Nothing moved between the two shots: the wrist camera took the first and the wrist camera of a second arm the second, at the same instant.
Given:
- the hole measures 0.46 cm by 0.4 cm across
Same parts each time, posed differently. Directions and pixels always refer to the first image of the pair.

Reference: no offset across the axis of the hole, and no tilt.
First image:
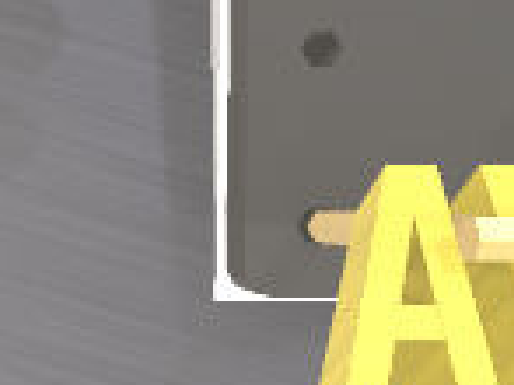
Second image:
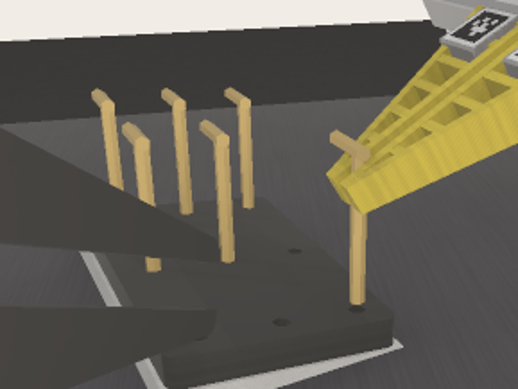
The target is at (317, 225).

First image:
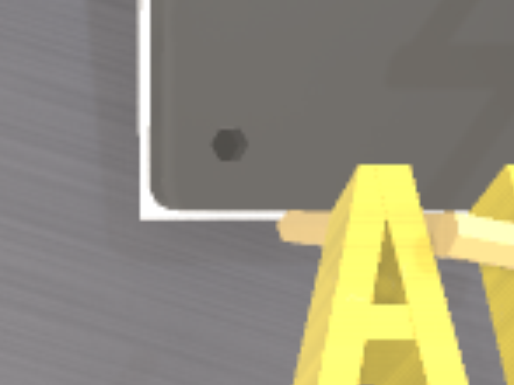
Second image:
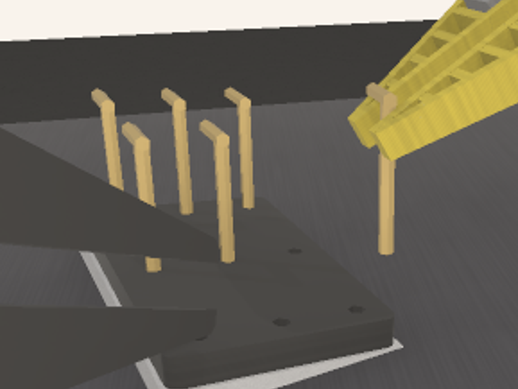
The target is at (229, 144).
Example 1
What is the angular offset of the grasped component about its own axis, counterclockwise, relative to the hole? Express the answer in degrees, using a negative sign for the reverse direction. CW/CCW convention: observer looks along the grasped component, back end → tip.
-10
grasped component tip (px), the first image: (292, 227)
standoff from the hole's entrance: 12.8 mm
